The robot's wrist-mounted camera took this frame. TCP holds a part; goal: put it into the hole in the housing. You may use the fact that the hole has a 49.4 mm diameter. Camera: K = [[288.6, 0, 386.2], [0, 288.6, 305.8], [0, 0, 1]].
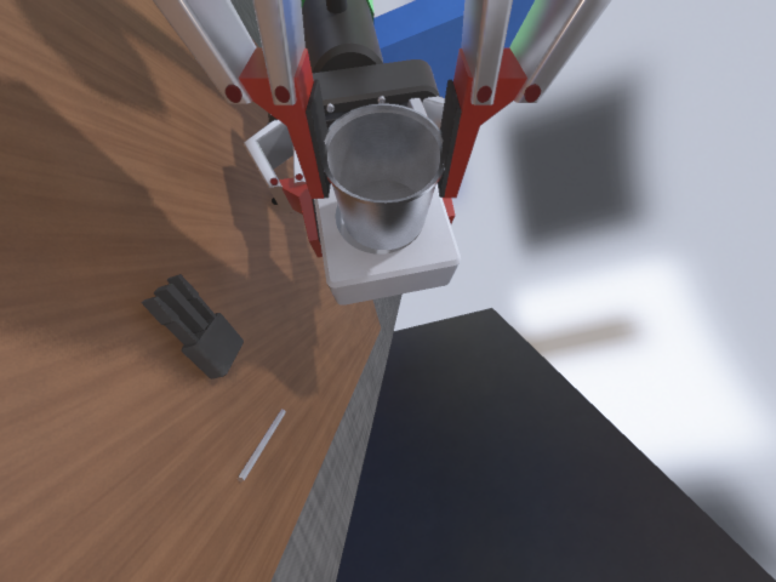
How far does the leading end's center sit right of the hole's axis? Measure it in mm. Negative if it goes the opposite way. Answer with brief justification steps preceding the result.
Leading end at (384, 213), hole at (380, 214)
Gap along the axis ≈ 4.9 mm
Pushed straight in, it lands at (384, 218)
Its miss has a component of 4.1 px right
Scale that way ≈ 1.82 px/mm
Offset = 4.1 / 1.82 = 2.3 mm
=> +2.3

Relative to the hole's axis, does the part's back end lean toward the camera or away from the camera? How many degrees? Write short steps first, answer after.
If it were straight, the part would be seen about 37° from end-on
It's seen about 36° from end-on
Its back end leans 37 - 36 = 1° toward the camera, so its leading end points away from the camera
=> toward, 1°

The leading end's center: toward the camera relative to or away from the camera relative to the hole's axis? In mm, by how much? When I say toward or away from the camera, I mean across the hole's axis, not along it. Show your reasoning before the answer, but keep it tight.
Leading end at (384, 213), hole at (380, 214)
Gap along the axis ≈ 4.9 mm
Pushed straight in, it lands at (384, 218)
Its miss has a component of 4.7 px toward the camera
Scale that way ≈ 1.54 px/mm
Offset = 4.7 / 1.54 = 3.1 mm
=> toward, 3.1 mm

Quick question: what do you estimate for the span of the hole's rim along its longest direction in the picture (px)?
89 px

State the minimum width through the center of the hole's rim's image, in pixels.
75 px

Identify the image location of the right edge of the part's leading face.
(425, 212)

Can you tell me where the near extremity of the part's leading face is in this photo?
(385, 249)

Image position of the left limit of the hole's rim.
(335, 215)

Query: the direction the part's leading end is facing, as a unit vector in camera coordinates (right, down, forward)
[0.00, 0.32, 0.95]

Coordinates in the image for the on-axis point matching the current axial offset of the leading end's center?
(379, 208)

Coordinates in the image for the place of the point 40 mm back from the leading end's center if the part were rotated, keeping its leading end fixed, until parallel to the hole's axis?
(383, 150)
